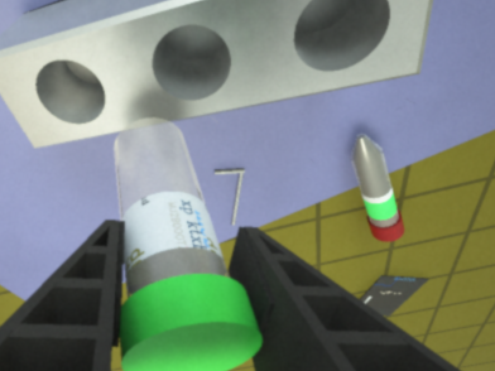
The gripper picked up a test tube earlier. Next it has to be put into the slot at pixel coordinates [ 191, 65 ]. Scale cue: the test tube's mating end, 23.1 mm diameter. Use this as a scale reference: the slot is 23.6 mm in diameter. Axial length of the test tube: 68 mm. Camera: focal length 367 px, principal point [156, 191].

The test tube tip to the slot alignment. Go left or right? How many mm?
8.4 mm right

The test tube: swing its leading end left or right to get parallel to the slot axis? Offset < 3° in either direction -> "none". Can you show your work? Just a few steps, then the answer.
Leading end at [149, 146]
50 mm back along its center line: [176, 278]
If it were straight, that would be at [120, 278]
The difference has a component of 55.6 px right
At about 4.37 px/mm, that's 55.6 / 4.37 = 12.7 mm
Its tail end leans asin(12.7 / 50) = 15° that way, so its leading end points left
So: right

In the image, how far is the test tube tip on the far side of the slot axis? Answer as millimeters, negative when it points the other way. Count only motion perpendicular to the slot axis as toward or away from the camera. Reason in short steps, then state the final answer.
Leading end at [149, 146], slot at [191, 65]
Gap along the axis ≈ 11.1 mm
Pushed straight in, it lands at [153, 127]
Its miss has a component of 67.2 px farther from the camera
Scale that way ≈ 2.76 px/mm
Offset = 67.2 / 2.76 = 24.3 mm
So: 24.3

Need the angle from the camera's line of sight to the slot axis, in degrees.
25

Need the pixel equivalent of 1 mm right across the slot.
3.3

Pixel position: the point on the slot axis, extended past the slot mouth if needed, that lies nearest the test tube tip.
[189, 82]
